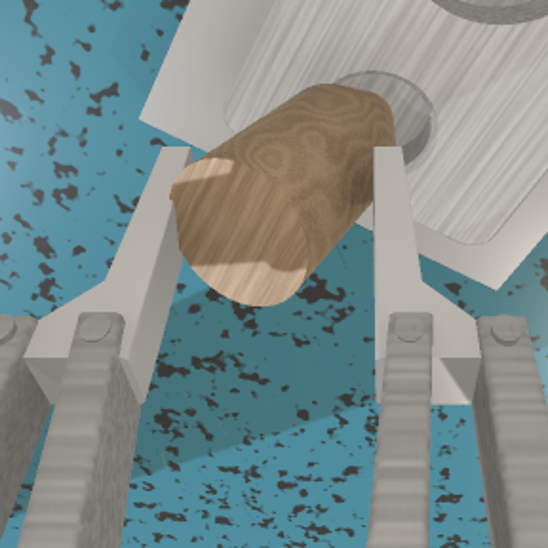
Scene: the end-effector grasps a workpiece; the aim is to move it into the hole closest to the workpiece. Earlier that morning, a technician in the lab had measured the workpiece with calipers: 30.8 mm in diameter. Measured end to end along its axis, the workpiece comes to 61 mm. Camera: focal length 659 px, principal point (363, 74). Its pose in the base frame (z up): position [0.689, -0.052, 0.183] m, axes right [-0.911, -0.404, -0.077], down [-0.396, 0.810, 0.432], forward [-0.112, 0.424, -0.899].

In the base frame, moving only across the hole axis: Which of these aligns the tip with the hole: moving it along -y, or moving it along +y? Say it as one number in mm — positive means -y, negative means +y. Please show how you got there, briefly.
Move right ≈ 1.9 mm, along [-0.95, -0.30, 0.00]
Move to the far side ≈ 5.0 mm, along [-0.30, 0.95, 0.00]
y: 1.9 × -0.3 + 5.0 × 0.95 = 4.2 mm
Final answer: -4.2

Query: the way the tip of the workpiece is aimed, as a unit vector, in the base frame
[-0.35, -0.05, -0.93]

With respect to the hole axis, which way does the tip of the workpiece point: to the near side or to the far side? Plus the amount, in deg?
far side, 4°

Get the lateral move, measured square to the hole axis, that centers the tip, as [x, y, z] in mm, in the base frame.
[-3.4, 4.2, 0.0]

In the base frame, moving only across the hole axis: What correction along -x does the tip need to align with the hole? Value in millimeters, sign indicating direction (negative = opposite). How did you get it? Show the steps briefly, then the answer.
Move right ≈ 1.9 mm, along [-0.95, -0.30, 0.00]
Move to the far side ≈ 5.0 mm, along [-0.30, 0.95, 0.00]
x: 1.9 × -0.95 + 5.0 × -0.3 = -3.3 mm
Final answer: 3.3

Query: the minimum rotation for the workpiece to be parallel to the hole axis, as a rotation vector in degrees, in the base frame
[3, -21, 0]

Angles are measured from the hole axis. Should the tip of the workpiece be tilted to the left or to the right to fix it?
The tip should be tilted to the left.

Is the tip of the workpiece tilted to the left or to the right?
The tip is tilted to the right.

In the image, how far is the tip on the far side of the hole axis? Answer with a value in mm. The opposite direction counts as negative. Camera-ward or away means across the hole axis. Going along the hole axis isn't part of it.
-5.0
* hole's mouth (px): (374, 128)
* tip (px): (368, 116)
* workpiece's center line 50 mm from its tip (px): (266, 206)
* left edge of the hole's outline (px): (317, 120)
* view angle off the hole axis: 30°
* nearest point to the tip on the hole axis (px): (373, 133)
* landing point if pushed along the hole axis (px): (369, 111)
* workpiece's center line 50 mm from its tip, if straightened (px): (350, 240)
